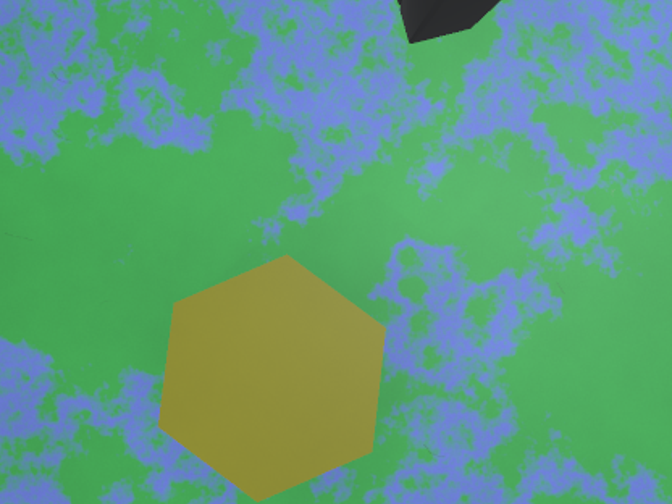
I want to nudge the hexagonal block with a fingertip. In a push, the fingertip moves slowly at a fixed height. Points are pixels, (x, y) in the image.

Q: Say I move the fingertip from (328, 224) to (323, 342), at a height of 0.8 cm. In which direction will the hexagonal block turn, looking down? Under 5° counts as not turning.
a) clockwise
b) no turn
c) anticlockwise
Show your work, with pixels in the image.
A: In the image, it goes mostly down.
The center of mass is at (274, 374).
The push's line passes right of the center of mass.
Pushing down, right of the center of mass, turns it clockwise.
Answer: a
